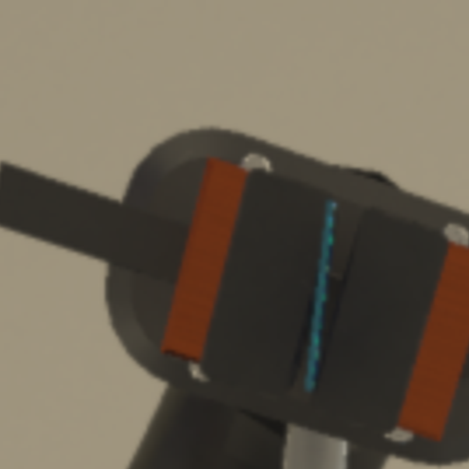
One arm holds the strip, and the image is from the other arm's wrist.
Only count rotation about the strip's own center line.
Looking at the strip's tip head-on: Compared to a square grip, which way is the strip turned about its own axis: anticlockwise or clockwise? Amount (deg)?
8° anticlockwise
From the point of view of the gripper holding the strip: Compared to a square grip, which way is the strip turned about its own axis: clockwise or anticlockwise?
clockwise
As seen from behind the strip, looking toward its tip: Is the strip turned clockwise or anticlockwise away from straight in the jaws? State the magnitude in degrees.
8° clockwise
